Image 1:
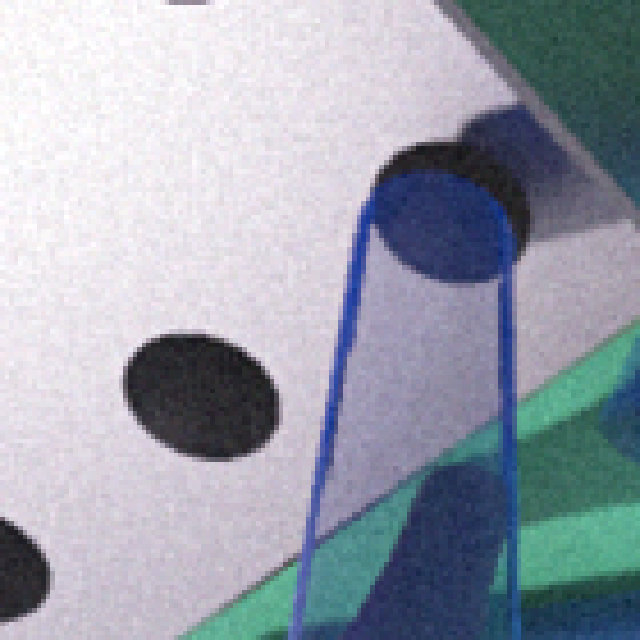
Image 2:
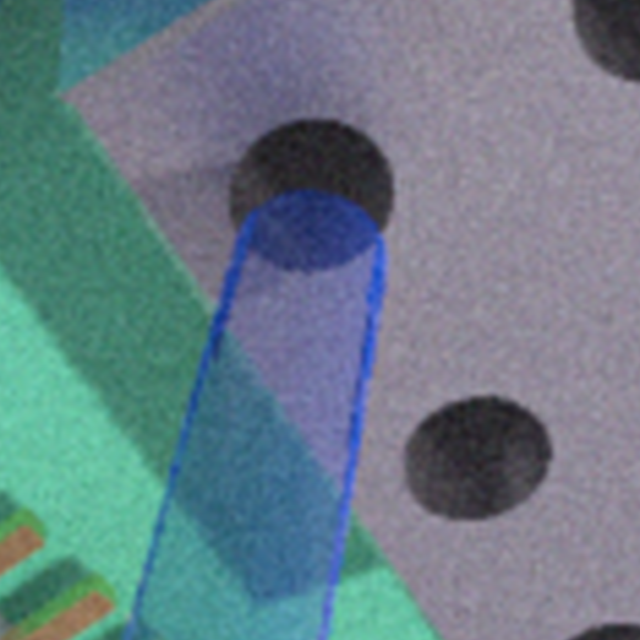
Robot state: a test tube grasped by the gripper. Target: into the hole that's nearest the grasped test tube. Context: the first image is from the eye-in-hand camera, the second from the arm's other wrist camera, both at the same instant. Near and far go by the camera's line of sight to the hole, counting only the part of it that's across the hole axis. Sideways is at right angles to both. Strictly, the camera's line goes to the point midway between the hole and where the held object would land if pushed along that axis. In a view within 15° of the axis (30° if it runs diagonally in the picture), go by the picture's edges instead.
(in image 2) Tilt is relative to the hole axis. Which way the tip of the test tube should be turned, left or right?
It should be turned to the left.
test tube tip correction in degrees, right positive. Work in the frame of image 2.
-9
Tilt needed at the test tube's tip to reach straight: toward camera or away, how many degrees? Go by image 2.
Toward, 3°
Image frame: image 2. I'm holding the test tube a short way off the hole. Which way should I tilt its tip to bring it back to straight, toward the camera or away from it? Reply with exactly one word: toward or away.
toward
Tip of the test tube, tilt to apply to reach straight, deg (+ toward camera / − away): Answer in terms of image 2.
3°
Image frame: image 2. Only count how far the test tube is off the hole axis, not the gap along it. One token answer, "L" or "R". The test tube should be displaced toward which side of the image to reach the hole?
R
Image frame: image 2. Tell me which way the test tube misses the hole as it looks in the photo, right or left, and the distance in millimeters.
Left, 1 millimeter
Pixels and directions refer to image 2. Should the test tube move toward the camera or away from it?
toward
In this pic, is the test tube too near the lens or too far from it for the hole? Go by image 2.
Too far
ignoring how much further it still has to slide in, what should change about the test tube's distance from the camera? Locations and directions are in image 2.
make it closer
